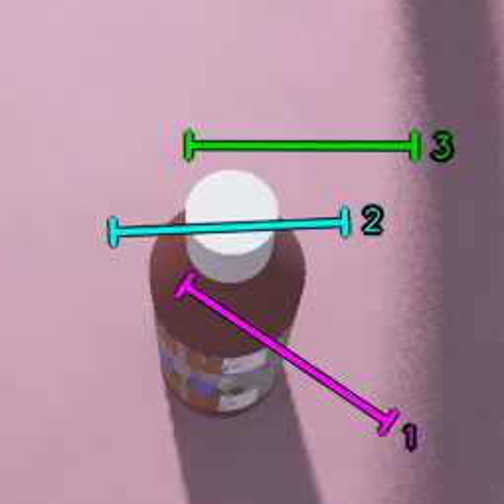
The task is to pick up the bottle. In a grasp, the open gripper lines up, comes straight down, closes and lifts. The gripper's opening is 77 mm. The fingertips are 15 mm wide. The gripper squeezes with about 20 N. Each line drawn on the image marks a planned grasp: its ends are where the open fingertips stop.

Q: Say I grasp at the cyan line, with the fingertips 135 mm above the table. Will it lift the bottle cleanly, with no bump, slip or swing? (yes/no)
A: yes
